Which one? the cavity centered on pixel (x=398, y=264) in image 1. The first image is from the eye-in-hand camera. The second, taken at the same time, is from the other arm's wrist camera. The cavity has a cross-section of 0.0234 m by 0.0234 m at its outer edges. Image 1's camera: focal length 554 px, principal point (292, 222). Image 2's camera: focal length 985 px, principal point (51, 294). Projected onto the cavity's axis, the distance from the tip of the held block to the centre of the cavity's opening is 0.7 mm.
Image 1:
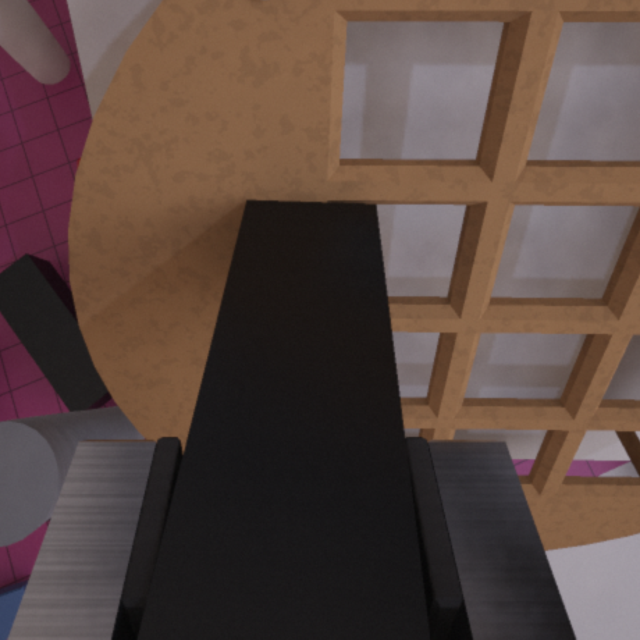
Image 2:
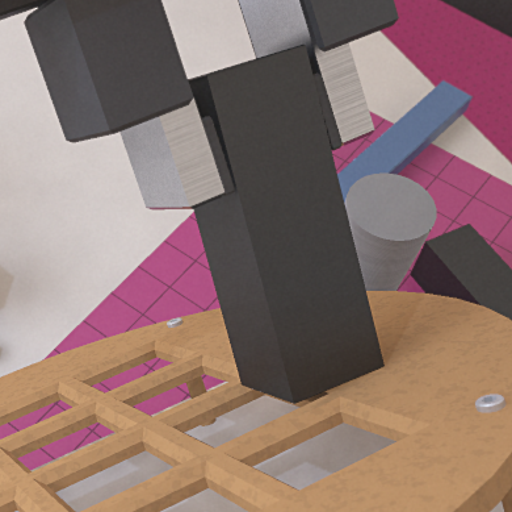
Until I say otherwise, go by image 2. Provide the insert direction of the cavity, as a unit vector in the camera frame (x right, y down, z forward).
[0.33, 0.93, 0.18]

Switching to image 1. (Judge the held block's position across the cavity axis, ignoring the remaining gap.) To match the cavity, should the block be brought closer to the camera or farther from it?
Farther

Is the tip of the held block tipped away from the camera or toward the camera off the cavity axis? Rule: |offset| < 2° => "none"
none

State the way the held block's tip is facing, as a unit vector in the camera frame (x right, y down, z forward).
[0.06, -0.56, 0.83]

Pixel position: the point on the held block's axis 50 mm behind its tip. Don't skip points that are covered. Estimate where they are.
(293, 537)

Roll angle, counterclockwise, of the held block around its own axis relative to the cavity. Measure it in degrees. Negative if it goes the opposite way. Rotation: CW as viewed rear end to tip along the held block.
0

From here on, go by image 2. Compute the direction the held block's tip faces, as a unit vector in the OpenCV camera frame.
[0.29, 0.94, 0.17]

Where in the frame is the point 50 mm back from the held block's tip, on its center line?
(251, 149)

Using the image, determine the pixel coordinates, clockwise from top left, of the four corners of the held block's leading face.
(241, 386), (325, 352), (384, 367), (294, 404)

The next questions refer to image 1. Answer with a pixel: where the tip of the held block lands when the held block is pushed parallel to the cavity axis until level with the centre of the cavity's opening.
(309, 250)

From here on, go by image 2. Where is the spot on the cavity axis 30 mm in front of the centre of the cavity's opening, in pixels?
(197, 275)

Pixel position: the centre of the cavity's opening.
(240, 407)

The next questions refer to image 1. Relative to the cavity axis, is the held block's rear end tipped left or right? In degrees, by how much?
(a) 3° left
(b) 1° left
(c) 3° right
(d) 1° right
a

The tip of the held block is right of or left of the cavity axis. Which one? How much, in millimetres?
Left, 16 mm

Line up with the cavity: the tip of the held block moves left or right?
Right

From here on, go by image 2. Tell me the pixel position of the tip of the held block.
(310, 376)

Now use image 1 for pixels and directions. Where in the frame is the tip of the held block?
(310, 252)

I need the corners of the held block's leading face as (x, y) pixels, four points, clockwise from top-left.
(246, 198), (376, 203), (366, 301), (251, 296)

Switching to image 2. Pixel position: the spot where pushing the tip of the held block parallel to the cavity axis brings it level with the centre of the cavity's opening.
(311, 379)

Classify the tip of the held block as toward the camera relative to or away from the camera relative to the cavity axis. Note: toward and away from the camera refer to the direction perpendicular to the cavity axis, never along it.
Away

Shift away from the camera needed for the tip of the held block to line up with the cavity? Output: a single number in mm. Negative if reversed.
-4
